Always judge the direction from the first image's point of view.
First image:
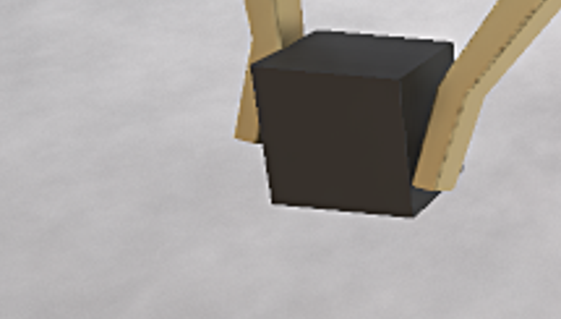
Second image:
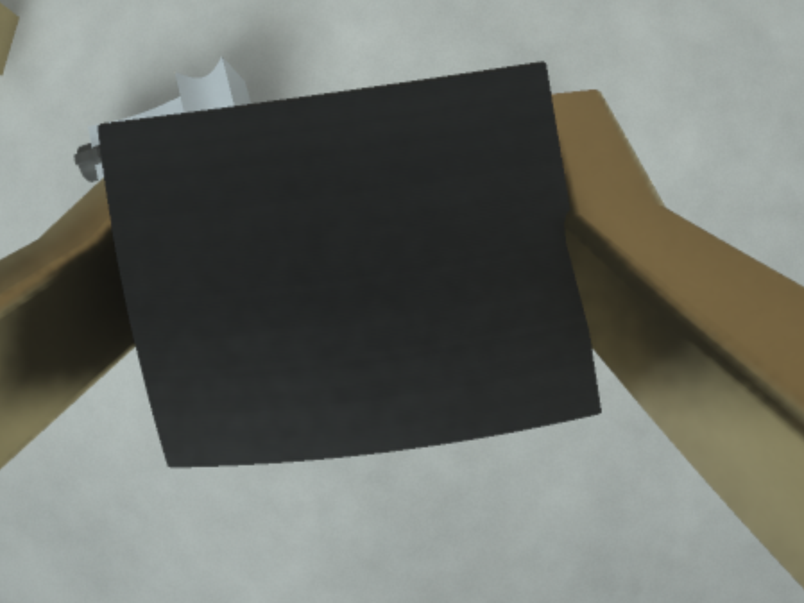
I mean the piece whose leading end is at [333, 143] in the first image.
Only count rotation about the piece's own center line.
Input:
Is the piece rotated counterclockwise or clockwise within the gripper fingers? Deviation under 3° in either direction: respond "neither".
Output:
counterclockwise
